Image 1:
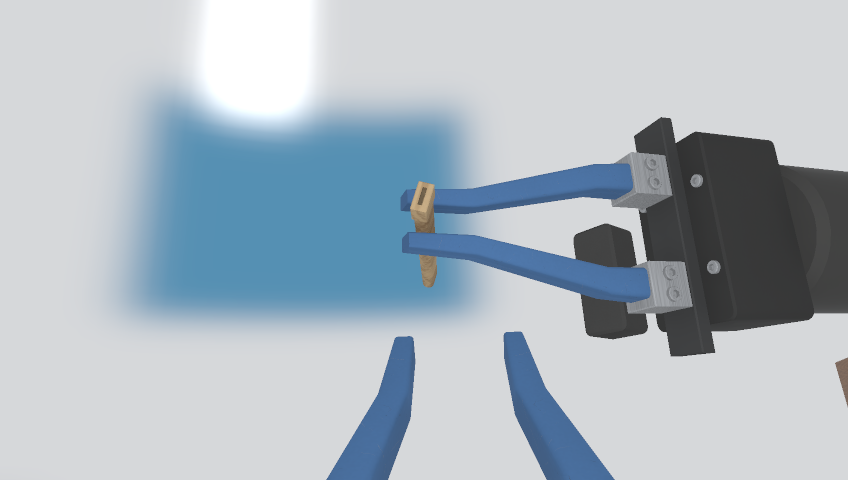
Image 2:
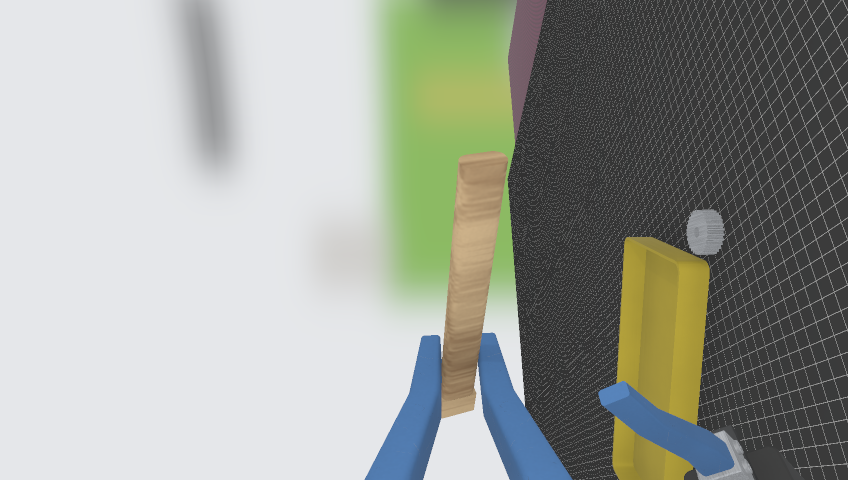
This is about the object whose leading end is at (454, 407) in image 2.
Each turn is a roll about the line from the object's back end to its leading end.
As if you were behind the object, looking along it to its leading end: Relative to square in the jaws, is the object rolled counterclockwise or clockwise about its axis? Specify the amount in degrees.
18° counterclockwise
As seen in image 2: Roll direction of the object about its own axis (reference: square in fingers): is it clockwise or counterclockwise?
counterclockwise
